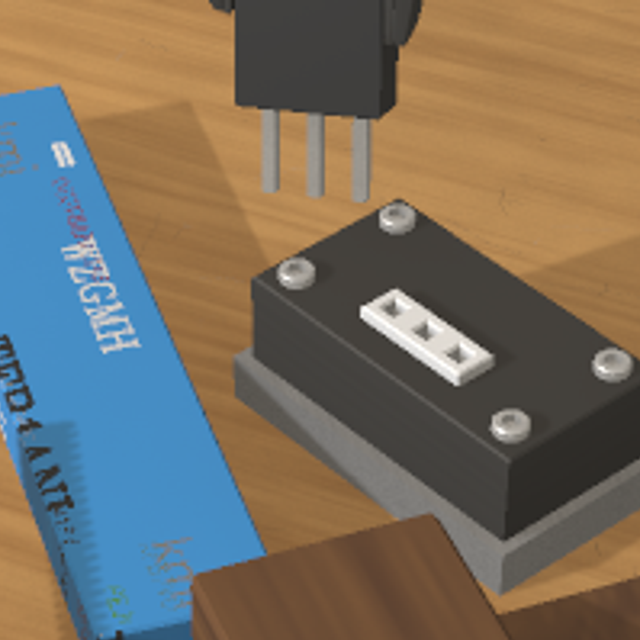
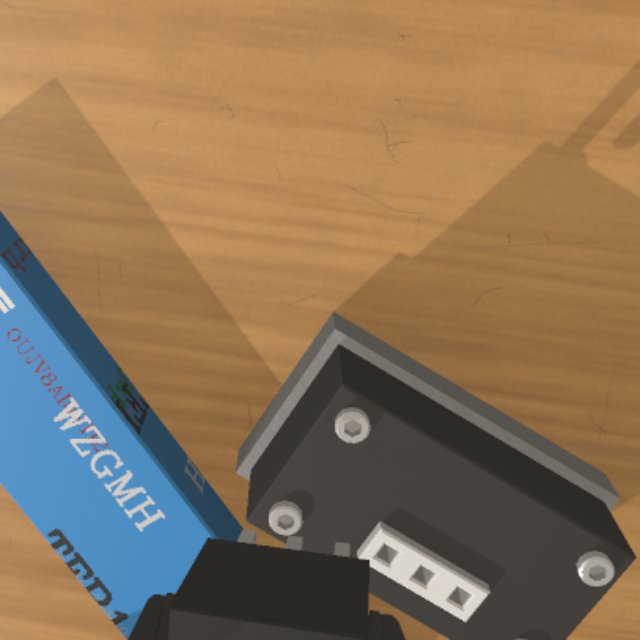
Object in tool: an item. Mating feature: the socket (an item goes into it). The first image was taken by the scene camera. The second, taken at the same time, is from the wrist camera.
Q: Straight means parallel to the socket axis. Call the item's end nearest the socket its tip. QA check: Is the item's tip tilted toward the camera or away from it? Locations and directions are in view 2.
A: The tip is tilted 18° away from the camera.
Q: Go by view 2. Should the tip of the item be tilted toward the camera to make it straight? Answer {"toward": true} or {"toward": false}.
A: {"toward": true}
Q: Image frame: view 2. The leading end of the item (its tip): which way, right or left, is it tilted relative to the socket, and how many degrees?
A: Right, 3°
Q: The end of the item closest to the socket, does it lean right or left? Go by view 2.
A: It leans right.
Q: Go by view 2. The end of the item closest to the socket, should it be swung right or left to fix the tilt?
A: It should be swung left.
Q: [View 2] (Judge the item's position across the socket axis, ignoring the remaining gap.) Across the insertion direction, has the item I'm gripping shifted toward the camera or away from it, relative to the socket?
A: It has shifted toward the camera.
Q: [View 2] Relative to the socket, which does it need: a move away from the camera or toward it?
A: away
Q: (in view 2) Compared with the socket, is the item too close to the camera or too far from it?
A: Too close
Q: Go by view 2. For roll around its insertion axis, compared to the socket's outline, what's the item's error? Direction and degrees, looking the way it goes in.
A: Counterclockwise 29°
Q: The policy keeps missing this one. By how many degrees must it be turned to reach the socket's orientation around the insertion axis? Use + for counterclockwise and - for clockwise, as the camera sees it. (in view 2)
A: -29°
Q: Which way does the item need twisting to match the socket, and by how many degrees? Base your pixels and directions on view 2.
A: Clockwise, 29°
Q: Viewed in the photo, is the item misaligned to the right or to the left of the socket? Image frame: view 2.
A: Left
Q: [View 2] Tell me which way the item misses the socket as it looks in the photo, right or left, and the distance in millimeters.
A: Left, 22.0 millimeters
